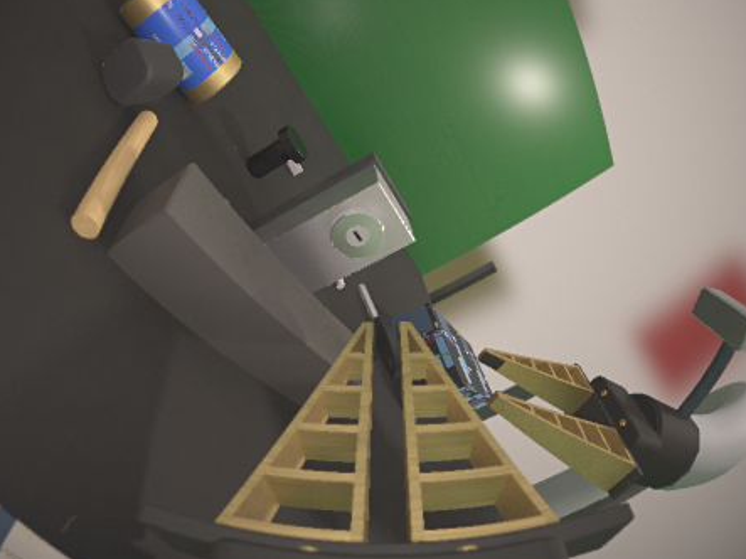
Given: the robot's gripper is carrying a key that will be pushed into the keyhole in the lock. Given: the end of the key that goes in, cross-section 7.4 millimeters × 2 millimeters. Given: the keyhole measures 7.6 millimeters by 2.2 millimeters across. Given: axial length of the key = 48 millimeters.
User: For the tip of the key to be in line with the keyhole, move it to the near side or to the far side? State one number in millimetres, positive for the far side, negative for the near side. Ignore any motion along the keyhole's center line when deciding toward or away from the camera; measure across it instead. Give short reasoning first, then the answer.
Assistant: Tip at [360, 285], keyhole at [357, 236]
Gap along the axis ≈ 38.8 mm
Pushed straight in, it lands at [356, 242]
Its miss has a component of 5.6 px to the far side
Scale that way ≈ 1.52 px/mm
Offset = 5.6 / 1.52 = 3.7 mm
Answer: -3.7

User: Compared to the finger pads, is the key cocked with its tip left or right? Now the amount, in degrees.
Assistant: left, 21°

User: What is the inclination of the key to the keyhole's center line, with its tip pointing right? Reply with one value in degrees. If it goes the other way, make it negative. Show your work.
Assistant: Tip at [360, 285]
30 mm back along its center line: [382, 336]
If it were straight, that would be at [364, 330]
The difference has a component of 17.4 px right
At about 2.39 px/mm, that's 17.4 / 2.39 = 7.3 mm
Its rear end leans asin(7.3 / 30) = 14° that way, so its tip points left
Answer: -14

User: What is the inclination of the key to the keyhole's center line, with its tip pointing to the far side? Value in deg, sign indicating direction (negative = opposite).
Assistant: -14

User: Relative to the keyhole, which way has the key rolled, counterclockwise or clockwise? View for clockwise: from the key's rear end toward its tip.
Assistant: clockwise
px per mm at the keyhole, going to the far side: 1.5
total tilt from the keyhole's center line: 19°
